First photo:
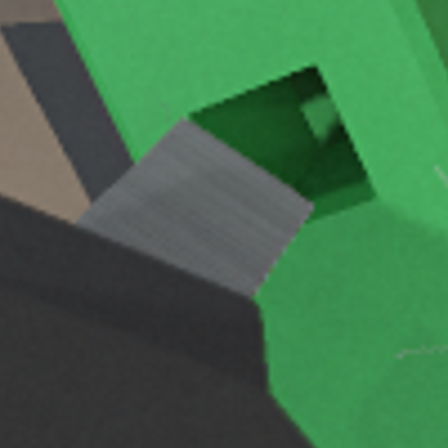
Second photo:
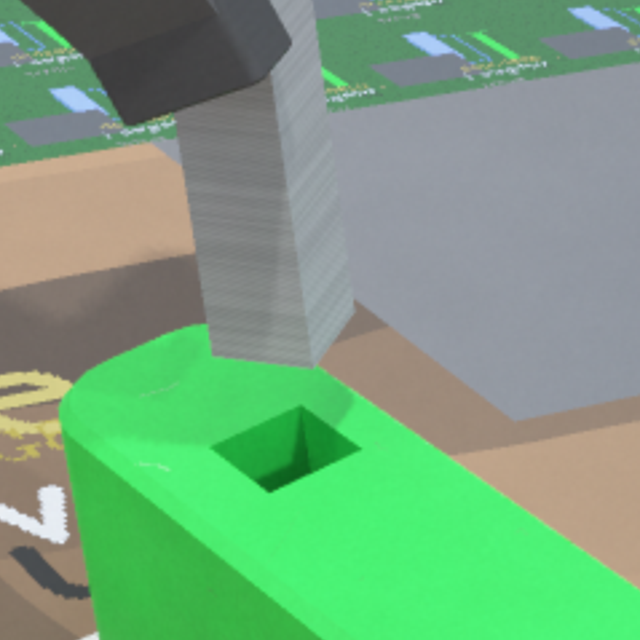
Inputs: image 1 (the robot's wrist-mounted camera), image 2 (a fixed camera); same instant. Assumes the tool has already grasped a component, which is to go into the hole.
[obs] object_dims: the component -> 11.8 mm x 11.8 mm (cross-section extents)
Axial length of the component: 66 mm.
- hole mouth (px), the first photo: (282, 155)
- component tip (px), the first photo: (211, 220)
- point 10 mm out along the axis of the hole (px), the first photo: (247, 197)
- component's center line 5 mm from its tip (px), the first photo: (190, 244)
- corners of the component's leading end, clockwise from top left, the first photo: (183, 116), (315, 205), (238, 319), (112, 234)
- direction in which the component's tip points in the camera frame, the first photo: [0.34, -0.45, 0.82]
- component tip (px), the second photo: (283, 334)
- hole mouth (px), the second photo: (285, 448)
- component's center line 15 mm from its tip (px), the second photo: (266, 213)
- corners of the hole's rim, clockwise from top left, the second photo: (208, 447), (300, 404), (363, 449), (269, 493)
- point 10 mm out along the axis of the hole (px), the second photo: (273, 371)
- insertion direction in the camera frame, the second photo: [0.15, 0.89, 0.44]
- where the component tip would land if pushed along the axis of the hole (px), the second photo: (299, 443)
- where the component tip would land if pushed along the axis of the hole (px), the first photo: (262, 159)
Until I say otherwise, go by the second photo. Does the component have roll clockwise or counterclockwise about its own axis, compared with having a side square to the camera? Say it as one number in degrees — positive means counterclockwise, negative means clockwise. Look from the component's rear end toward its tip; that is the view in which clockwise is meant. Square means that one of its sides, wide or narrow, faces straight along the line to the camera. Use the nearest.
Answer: -27
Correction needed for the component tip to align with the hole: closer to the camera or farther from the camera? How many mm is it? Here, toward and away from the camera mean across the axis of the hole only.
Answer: 0.6 mm closer
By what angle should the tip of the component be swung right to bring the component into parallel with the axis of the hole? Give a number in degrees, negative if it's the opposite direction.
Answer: 0
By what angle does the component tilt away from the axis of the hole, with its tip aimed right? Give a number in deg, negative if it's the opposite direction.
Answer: 0
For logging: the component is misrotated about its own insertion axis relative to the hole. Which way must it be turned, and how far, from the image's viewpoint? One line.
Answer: clockwise 34 degrees
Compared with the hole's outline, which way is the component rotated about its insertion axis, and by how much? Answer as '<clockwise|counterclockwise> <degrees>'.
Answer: counterclockwise 34
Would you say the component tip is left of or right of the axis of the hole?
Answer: right
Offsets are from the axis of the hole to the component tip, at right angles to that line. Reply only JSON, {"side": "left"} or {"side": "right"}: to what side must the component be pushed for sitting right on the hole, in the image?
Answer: {"side": "left"}
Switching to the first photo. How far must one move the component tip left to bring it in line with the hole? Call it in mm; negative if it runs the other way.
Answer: -1.7
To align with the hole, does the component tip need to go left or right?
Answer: right
